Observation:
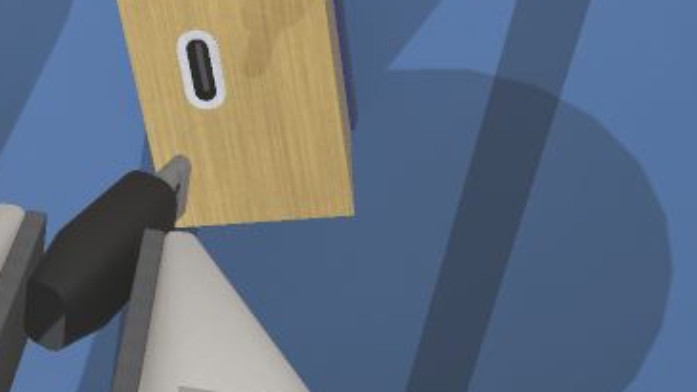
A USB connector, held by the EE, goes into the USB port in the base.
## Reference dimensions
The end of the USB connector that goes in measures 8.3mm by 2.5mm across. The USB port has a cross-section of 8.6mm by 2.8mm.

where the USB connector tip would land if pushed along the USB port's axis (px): [194, 136]
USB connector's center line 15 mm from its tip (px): [108, 253]
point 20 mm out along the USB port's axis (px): [174, 152]
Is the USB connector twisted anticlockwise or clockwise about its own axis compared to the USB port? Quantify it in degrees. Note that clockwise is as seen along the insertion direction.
clockwise, 17°
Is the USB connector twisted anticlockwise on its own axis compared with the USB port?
no
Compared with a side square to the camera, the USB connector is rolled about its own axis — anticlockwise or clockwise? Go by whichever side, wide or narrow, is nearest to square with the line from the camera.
anticlockwise
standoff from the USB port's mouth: 1.14 cm
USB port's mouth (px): [201, 70]
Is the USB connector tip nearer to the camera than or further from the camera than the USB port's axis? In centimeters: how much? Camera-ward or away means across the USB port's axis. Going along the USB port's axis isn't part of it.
further, 0.93 cm
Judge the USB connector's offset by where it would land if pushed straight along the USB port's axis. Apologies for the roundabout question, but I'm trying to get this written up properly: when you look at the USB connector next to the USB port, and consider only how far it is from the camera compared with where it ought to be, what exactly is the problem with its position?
It's too far from the camera
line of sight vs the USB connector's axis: 42°
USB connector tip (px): [180, 184]
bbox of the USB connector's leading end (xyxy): [168, 153, 192, 214]
